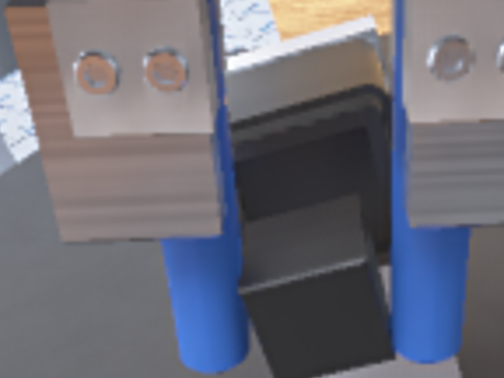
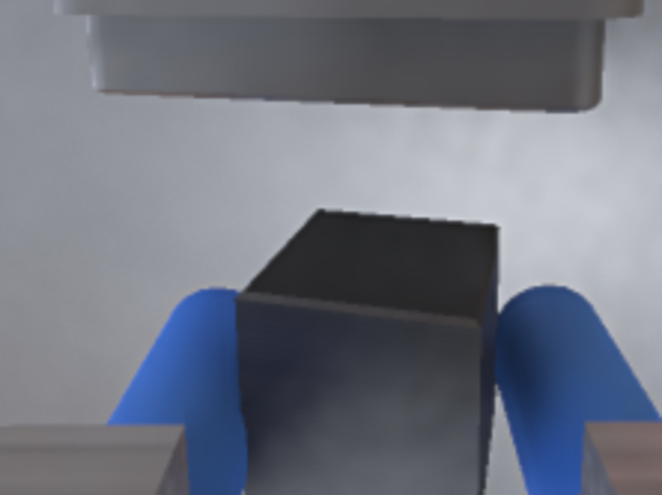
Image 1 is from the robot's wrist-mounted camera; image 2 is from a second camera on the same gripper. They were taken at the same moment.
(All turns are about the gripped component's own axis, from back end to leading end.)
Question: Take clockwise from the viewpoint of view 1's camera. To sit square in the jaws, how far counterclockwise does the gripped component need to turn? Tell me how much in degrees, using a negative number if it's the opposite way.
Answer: -14
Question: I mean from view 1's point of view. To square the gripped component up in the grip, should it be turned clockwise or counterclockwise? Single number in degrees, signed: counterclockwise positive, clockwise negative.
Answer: -14
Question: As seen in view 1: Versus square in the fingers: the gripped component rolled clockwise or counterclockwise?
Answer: counterclockwise
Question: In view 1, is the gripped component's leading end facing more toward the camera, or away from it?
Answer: away
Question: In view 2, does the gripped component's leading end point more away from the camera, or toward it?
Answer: toward
